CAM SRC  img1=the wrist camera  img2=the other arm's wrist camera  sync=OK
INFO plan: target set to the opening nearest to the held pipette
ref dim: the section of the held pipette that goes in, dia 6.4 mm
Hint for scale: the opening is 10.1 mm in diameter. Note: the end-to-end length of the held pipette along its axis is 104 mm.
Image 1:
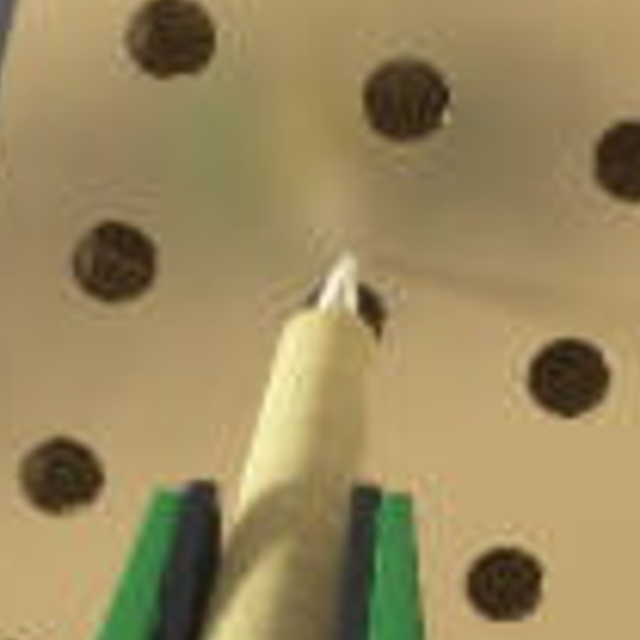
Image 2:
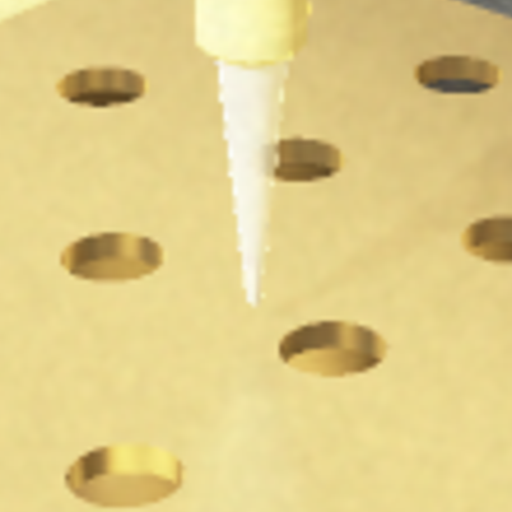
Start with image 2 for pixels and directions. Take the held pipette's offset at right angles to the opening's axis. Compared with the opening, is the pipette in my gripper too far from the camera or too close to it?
It's too far from the camera.

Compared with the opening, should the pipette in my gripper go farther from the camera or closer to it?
It should go closer to the camera.
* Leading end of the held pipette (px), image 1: (347, 261)
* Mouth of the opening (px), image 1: (344, 321)
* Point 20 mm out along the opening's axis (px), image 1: (338, 384)
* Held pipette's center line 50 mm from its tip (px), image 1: (310, 448)
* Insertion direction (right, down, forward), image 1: [-0.03, -0.20, 0.98]
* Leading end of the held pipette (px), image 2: (254, 302)
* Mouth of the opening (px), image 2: (333, 348)
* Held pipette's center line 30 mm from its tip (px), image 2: (251, 11)
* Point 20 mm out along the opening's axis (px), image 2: (332, 155)
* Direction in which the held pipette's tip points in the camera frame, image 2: [-0.06, 0.84, 0.53]
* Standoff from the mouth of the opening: 0.28 cm
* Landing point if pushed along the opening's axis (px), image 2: (254, 327)
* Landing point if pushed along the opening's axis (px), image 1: (347, 254)

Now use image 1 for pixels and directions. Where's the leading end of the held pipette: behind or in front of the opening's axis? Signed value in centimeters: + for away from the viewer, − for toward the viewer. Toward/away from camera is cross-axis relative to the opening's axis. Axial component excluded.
-0.82

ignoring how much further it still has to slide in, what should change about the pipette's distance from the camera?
make it farther

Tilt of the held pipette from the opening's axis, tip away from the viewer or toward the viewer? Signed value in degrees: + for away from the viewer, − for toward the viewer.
-2
